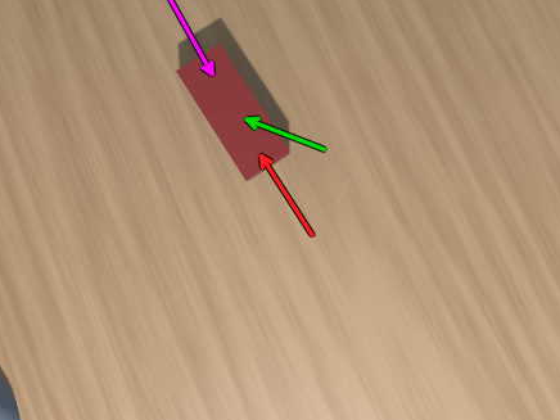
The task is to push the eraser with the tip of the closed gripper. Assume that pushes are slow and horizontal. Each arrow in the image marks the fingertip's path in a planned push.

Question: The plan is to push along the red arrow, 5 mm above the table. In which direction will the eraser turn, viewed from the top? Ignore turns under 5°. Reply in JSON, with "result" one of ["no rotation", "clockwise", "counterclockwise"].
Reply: {"result": "no rotation"}
